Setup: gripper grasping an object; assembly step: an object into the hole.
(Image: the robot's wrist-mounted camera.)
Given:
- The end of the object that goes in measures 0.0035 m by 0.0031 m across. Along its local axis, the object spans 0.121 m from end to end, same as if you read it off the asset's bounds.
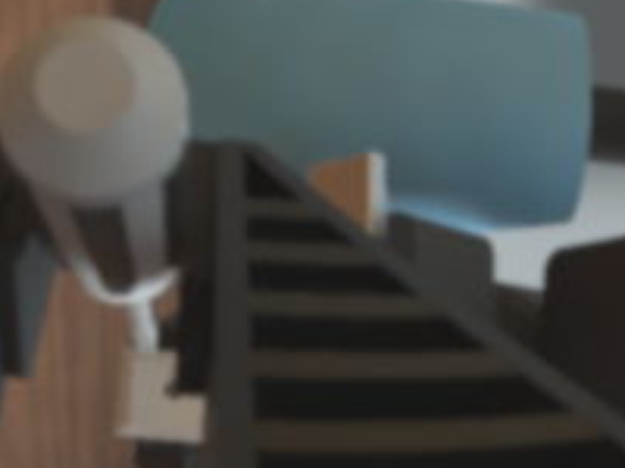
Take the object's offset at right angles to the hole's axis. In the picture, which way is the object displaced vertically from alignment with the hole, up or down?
Up
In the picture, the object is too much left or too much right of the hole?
Too much left
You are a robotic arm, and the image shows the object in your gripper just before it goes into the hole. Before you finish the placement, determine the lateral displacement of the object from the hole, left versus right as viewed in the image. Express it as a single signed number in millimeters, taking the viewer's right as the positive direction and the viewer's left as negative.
-5 mm
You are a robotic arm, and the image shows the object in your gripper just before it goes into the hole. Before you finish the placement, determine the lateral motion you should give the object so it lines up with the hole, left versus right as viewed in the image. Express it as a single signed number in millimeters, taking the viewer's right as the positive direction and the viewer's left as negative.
+5 mm
